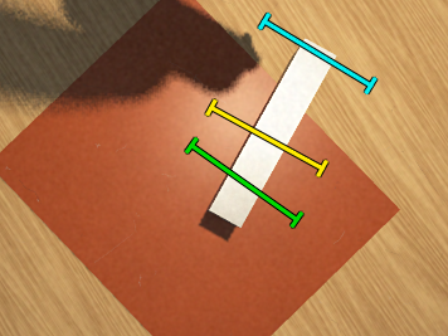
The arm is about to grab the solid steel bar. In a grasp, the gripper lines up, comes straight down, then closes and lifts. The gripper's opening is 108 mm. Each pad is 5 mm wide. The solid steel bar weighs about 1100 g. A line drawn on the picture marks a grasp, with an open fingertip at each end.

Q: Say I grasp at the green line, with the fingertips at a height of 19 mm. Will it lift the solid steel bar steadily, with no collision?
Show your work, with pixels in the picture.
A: Open fingertips: [191, 145] and [296, 219]
Way in: clear.
The fingers overlap it by 12 mm from their tips.
Width at the pads: 28 mm
Once gripped, the pads press on it about 5° from head-on.
Weight: about 1100 g
Center of mass: [267, 137], 44 mm horizontally from the middle of where it's gripped
That's more twist than the pads can resist.
Answer: No.
